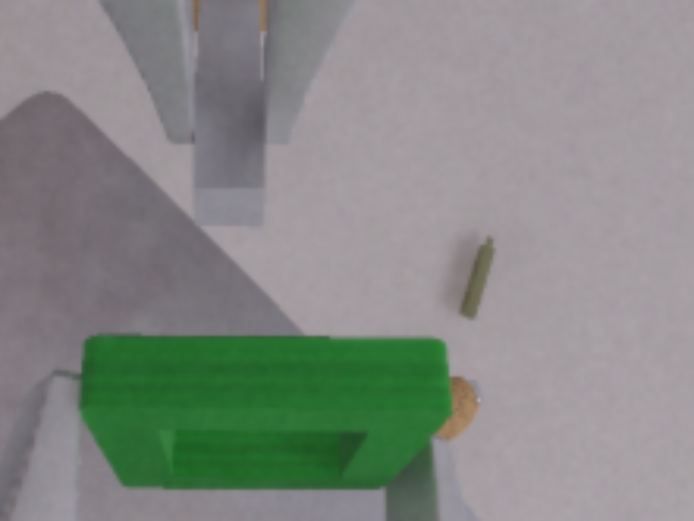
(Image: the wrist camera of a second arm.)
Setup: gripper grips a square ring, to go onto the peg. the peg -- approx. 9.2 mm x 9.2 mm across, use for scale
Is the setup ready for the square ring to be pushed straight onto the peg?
Yes. It's lined up and straight, so push it straight on.
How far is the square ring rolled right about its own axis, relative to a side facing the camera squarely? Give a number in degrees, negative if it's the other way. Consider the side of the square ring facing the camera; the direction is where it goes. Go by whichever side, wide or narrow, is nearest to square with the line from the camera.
3
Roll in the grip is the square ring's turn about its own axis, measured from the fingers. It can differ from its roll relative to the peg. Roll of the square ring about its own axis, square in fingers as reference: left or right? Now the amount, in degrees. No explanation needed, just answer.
31° left
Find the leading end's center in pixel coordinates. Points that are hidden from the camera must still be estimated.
(259, 396)
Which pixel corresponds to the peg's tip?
(229, 208)
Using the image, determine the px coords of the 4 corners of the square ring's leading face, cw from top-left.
(81, 333), (450, 336), (380, 438), (126, 436)
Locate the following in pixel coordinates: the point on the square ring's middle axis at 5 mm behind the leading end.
(260, 439)
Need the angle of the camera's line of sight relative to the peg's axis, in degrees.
57
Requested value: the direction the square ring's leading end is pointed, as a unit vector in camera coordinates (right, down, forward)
[0.02, -0.93, 0.37]
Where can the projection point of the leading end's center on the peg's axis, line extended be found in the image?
(227, 404)
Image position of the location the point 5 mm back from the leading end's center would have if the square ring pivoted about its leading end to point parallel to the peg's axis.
(260, 439)
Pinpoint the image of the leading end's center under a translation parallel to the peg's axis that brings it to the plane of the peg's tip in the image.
(257, 195)
